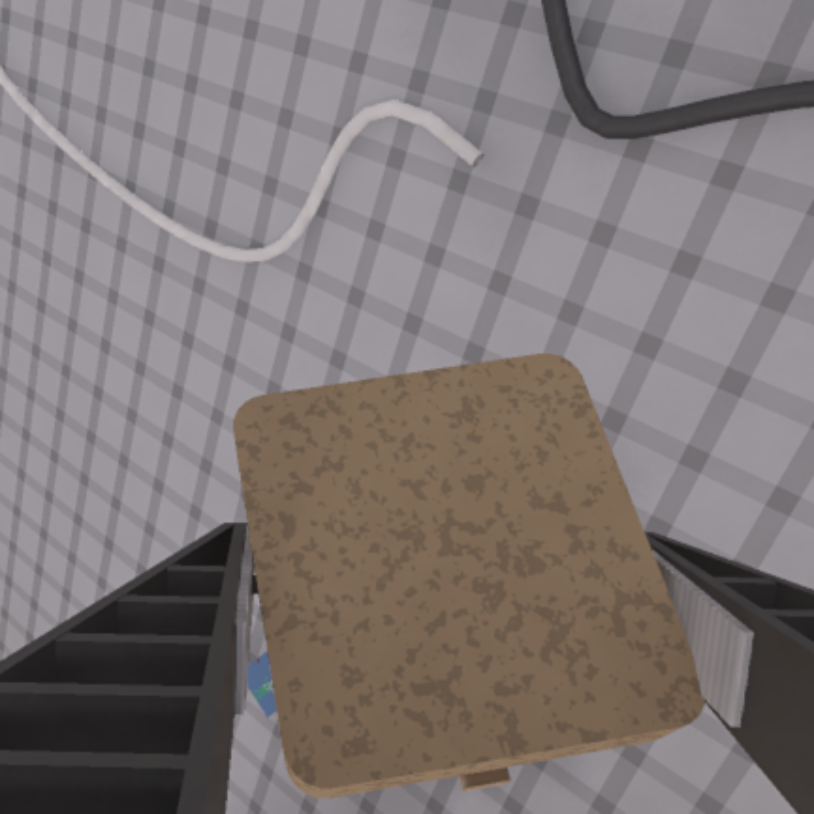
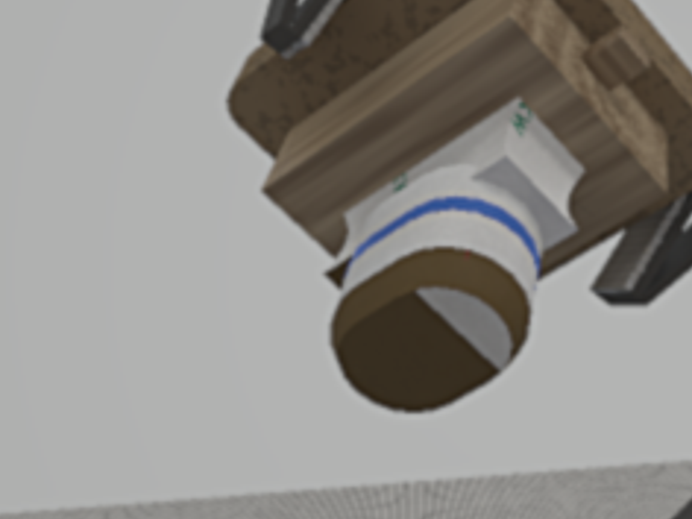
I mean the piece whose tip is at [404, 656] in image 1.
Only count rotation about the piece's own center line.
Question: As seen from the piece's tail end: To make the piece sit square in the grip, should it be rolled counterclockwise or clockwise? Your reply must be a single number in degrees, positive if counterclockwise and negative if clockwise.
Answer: -10
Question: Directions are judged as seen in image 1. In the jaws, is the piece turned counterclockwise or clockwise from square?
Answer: Counterclockwise
